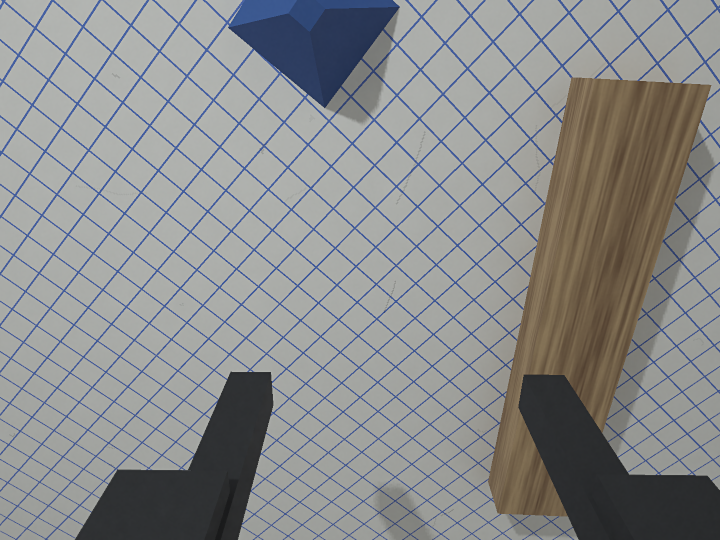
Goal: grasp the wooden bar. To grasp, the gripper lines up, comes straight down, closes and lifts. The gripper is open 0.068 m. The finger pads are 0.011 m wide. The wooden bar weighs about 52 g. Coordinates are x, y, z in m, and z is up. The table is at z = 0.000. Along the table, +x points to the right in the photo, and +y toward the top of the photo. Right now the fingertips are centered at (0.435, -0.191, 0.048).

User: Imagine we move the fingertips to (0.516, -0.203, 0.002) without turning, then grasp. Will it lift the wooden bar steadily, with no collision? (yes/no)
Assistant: yes

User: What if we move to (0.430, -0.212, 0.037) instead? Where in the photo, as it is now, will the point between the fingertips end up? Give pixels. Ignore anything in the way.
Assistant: (375, 420)

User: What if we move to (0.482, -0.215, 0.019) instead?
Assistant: (522, 393)

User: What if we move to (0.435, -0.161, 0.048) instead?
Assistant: (399, 286)

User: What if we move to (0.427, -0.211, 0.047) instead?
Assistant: (364, 436)

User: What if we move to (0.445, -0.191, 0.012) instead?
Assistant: (416, 322)

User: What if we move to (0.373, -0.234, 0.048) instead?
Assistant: (192, 500)

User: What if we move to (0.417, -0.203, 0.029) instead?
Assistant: (334, 379)

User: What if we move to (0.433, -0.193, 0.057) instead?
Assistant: (389, 413)
